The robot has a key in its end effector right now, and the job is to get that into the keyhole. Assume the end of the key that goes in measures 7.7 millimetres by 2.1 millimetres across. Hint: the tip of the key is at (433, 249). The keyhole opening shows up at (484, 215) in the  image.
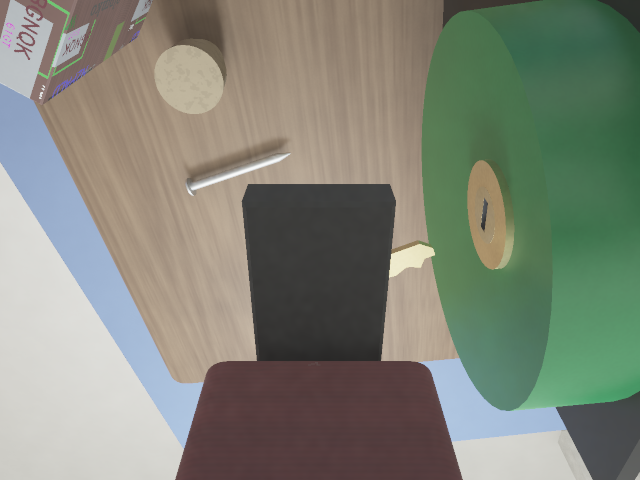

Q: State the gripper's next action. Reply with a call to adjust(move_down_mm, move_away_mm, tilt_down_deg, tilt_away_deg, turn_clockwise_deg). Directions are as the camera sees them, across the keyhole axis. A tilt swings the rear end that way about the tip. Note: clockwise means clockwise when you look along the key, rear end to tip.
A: adjust(-7.2, -15.5, -13, -6, 7)
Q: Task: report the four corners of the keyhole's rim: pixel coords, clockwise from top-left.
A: (484, 197), (488, 203), (484, 232), (480, 226)
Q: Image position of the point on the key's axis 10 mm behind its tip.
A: (398, 261)
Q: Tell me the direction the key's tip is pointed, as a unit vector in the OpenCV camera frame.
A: [0.93, -0.34, -0.15]
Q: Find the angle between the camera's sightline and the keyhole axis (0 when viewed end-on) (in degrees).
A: 72
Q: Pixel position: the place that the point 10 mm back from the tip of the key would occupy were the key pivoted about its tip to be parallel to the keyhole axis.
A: (396, 253)
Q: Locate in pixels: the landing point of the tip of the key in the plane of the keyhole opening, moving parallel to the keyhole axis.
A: (469, 245)
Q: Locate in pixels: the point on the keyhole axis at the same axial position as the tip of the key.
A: (442, 219)
